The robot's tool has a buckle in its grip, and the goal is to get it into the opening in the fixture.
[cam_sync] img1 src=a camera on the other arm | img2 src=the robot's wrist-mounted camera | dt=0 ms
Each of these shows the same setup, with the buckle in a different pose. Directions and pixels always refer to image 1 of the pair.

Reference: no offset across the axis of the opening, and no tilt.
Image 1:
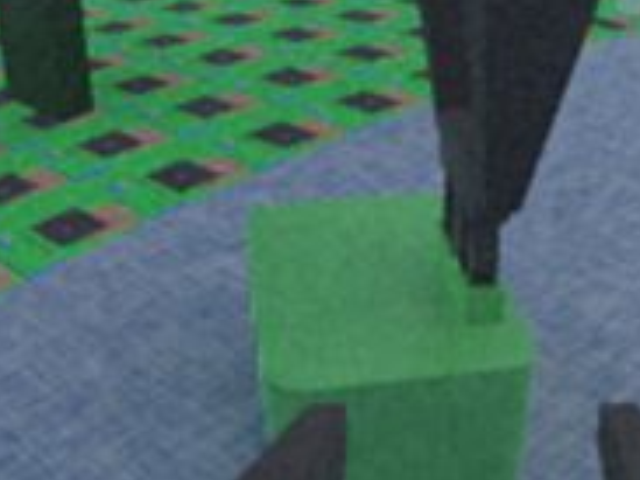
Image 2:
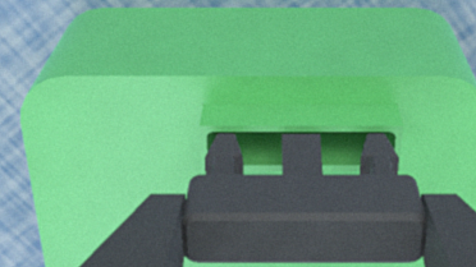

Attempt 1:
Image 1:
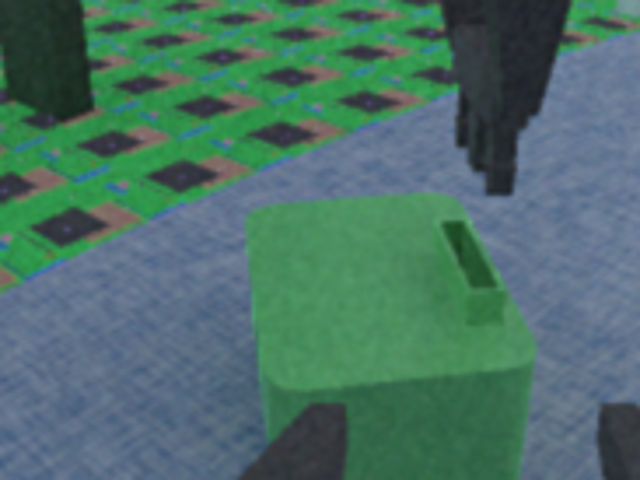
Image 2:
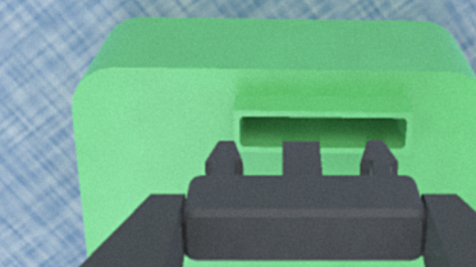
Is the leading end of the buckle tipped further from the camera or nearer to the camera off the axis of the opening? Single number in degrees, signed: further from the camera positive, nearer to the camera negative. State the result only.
0
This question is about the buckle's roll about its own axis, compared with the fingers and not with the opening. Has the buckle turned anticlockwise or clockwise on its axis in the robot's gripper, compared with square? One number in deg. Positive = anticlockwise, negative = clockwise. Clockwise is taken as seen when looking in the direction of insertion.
0
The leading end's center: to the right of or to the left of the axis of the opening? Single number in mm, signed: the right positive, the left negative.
2
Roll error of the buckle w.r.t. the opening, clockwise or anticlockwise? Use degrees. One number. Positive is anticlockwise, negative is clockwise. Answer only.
1
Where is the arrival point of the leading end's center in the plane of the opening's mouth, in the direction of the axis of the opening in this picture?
(476, 242)
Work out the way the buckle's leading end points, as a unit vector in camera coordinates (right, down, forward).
[-0.05, 0.75, 0.66]
